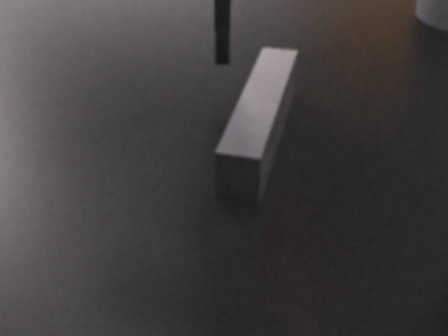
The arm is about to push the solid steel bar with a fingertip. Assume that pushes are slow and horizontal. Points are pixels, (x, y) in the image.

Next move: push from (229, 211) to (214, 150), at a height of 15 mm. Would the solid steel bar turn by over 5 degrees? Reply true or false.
true
